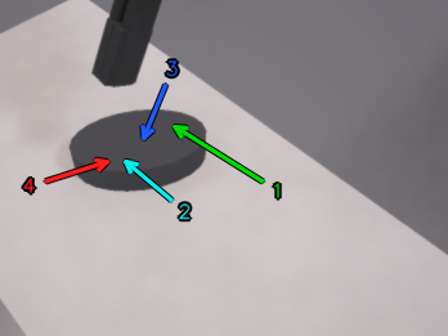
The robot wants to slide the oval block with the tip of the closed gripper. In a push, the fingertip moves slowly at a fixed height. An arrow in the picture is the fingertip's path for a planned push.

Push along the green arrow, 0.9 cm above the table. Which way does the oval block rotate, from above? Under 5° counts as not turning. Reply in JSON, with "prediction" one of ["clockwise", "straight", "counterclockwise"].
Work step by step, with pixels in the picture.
The push goes from [262, 181] to [175, 126].
In the picture, it goes mostly left.
The center of mass is at [139, 149].
The push's line passes above the center of mass.
Pushing left, above the center of mass, turns it counterclockwise.
Answer: {"prediction": "counterclockwise"}
